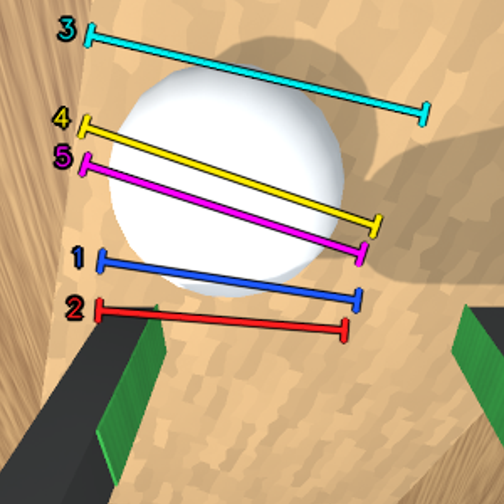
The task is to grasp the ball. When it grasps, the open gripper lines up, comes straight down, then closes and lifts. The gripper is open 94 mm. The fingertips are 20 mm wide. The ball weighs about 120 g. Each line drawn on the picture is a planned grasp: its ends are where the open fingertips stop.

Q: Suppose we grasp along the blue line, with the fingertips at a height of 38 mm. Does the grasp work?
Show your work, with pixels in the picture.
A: Open fingertips: (101, 261) and (357, 300)
Way in: clear.
The fingers overlap it by 22 mm from their tips.
They meet a corner or a slope.
That's too steep for friction to hold.
Answer: No.
